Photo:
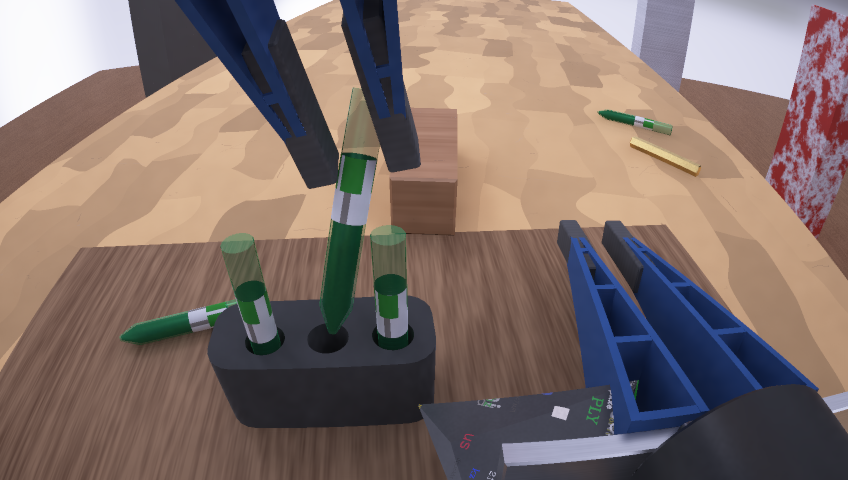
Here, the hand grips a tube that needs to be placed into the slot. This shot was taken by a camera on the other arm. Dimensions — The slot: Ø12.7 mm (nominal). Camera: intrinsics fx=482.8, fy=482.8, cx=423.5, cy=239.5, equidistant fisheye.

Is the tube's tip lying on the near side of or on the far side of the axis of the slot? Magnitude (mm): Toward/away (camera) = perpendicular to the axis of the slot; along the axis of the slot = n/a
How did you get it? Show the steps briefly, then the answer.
Lower end at (332, 332), slot at (327, 337)
Gap along the axis ≈ 8.8 mm
Pushed straight in, it lands at (336, 353)
Its miss has a component of 16.6 px to the near side
Scale that way ≈ 2.46 px/mm
Offset = 16.6 / 2.46 = 6.7 mm
So: 6.7 mm to the near side
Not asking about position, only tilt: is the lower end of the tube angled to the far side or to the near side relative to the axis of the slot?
Near side
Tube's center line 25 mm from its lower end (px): (344, 248)
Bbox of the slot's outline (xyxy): [307, 323, 348, 353]
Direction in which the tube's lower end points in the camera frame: [-0.19, 0.94, 0.29]
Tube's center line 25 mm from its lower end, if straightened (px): (320, 261)
